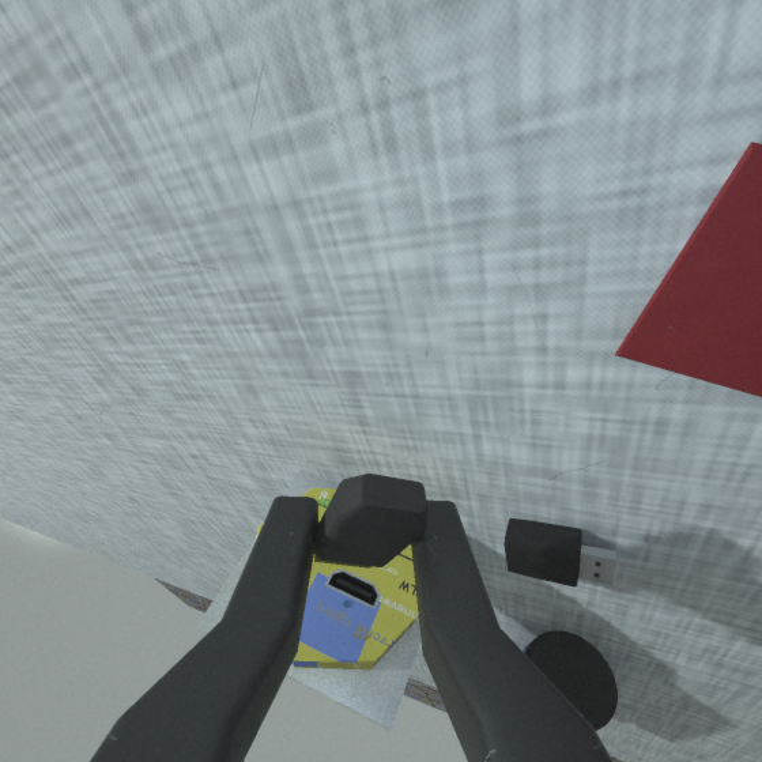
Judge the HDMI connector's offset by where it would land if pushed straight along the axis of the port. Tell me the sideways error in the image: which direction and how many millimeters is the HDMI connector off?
Left, 4.7 mm
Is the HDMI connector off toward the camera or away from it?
toward
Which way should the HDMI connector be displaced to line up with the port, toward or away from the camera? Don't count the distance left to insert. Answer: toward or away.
away
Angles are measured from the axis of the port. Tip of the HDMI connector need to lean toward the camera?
Yes
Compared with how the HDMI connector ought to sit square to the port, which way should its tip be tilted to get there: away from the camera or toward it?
Toward it
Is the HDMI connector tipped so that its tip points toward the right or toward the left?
Its tip points toward the left.
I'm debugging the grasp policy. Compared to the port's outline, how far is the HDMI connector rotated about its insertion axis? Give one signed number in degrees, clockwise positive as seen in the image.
-22°
